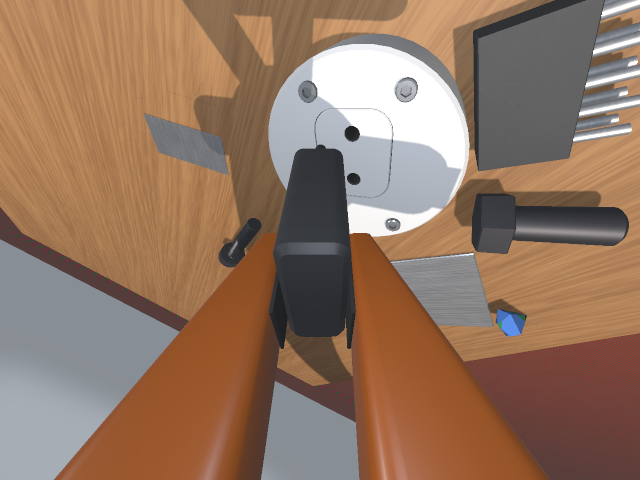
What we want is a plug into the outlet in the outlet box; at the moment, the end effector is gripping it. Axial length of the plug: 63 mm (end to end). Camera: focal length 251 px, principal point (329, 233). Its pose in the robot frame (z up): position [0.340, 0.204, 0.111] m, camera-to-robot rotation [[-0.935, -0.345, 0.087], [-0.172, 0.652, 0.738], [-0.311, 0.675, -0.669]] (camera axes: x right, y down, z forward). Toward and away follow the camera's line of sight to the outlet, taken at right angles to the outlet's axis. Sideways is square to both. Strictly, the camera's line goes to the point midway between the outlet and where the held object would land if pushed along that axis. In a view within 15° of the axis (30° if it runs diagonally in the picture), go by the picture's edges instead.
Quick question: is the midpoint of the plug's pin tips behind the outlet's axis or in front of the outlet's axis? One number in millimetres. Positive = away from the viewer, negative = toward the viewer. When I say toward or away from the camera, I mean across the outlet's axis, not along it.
12.5

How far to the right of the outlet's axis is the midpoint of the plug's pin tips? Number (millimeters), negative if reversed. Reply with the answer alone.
-8.4

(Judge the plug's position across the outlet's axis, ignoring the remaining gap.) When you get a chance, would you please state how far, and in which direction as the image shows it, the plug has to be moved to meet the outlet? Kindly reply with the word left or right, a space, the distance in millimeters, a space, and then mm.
right 8.4 mm

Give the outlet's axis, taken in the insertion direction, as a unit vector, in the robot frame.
[0.00, 0.00, -1.00]

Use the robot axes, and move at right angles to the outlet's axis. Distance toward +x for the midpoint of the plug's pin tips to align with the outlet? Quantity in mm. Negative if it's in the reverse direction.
-11.4

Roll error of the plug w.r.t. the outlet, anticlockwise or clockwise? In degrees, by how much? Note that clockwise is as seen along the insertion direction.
5.6° clockwise

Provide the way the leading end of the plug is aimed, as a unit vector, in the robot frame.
[0.30, 0.09, -0.95]

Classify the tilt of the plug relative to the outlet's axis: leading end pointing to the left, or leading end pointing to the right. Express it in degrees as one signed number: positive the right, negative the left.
-15.4

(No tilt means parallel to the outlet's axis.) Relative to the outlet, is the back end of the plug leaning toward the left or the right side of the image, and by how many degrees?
Toward the right side, 15.4 degrees

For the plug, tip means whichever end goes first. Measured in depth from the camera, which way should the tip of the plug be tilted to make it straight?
Toward the camera

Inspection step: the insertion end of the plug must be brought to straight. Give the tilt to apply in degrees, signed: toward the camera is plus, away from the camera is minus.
9.9°

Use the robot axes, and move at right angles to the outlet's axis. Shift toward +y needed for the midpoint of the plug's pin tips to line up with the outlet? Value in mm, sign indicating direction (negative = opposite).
-9.8
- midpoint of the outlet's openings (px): (352, 158)
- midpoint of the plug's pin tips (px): (321, 170)
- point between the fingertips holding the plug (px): (317, 253)
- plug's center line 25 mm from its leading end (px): (319, 206)
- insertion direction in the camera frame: [0.31, -0.67, 0.67]
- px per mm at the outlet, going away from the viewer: 2.3

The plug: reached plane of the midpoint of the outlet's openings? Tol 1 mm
yes
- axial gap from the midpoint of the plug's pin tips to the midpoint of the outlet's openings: 1.0 mm
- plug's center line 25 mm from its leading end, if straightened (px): (297, 206)
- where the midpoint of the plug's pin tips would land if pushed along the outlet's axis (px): (322, 169)
